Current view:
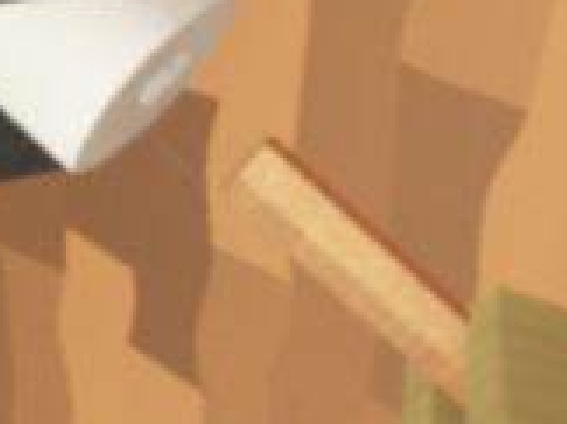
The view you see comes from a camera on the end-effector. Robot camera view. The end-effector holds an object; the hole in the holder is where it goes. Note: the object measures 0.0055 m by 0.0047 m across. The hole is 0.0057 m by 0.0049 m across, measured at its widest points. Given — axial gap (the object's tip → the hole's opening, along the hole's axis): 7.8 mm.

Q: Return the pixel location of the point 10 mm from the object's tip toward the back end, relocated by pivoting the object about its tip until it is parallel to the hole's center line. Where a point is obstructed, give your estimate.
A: (352, 263)

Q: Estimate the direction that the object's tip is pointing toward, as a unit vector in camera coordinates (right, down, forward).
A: [-0.73, -0.65, -0.22]

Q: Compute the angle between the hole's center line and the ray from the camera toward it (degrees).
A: 79 degrees

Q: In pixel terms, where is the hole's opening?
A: (161, 81)

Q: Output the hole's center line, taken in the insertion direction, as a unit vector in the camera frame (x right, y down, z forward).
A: [-0.72, -0.68, -0.15]

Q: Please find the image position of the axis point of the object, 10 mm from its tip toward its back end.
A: (355, 259)

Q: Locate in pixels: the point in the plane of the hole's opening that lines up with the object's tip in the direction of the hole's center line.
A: (158, 79)

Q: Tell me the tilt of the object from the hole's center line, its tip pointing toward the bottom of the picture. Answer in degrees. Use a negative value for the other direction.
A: 2

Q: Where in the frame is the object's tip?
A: (244, 161)
